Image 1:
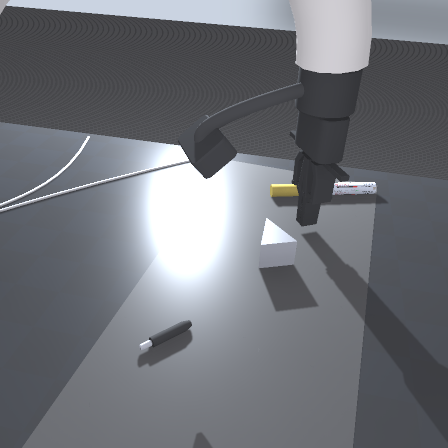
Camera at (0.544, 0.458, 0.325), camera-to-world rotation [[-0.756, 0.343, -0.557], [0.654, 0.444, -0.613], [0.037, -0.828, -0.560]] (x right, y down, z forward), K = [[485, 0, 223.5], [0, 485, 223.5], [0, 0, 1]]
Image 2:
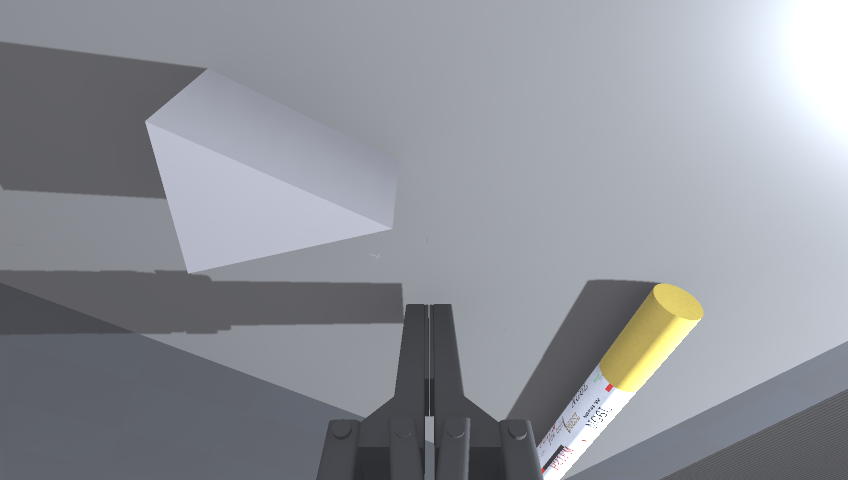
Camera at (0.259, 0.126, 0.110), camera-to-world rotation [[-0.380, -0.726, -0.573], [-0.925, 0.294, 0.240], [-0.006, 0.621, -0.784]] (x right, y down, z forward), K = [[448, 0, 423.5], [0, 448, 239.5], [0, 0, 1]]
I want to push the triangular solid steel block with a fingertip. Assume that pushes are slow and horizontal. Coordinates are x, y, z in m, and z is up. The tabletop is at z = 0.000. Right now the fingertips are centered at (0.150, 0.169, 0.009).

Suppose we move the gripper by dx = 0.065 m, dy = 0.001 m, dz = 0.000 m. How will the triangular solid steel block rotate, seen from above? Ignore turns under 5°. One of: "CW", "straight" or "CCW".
CCW

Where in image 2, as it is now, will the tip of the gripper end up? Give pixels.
(328, 167)

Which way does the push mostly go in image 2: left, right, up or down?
up
